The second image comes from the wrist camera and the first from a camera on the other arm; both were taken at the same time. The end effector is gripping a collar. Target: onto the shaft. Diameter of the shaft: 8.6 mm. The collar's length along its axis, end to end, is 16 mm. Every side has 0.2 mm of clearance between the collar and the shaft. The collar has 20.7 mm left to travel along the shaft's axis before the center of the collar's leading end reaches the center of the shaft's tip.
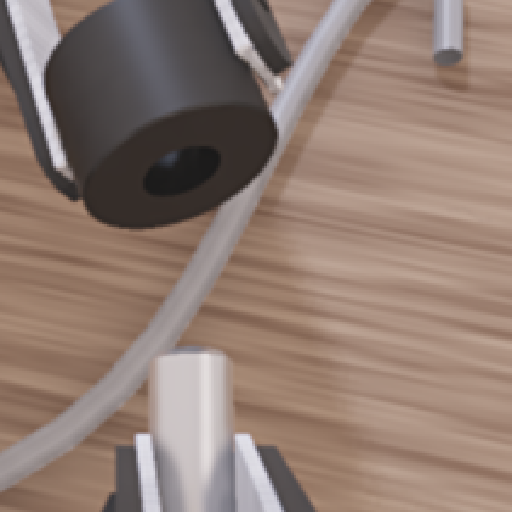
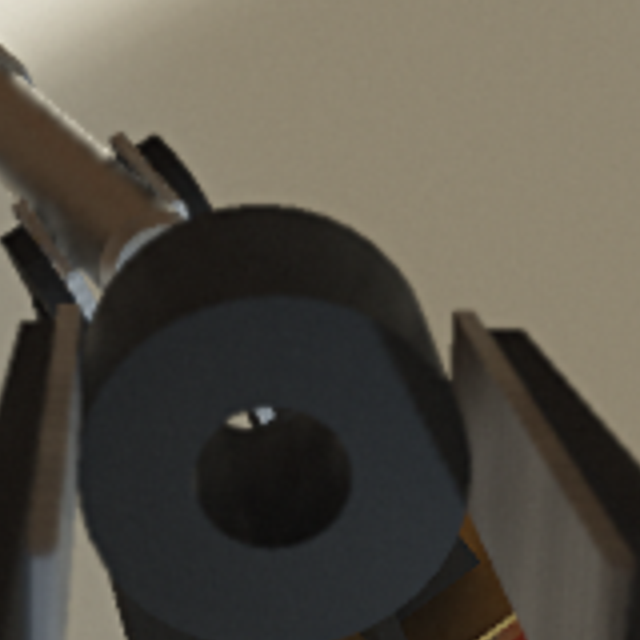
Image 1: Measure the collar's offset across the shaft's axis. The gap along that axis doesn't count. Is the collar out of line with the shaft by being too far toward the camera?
No

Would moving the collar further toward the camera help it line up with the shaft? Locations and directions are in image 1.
Yes

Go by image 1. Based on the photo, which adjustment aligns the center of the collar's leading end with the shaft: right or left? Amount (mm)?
0.5 mm right

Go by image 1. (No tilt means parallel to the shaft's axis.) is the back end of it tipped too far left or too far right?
left

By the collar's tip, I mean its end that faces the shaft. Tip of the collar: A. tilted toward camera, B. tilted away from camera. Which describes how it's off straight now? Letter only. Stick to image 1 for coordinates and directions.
A
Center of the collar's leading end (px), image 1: (182, 172)
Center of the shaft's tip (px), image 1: (190, 354)
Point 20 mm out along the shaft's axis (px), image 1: (187, 172)
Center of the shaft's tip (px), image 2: (157, 268)
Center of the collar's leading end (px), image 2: (256, 365)
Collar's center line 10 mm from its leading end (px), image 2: (266, 435)
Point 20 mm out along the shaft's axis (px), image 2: (266, 372)
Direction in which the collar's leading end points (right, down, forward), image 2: [0.03, -0.31, 0.95]
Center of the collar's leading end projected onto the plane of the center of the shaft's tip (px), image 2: (144, 257)
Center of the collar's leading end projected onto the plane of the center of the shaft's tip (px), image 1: (185, 357)

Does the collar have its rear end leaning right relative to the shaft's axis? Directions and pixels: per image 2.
No

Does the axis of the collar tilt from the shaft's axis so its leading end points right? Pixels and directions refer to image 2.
Yes
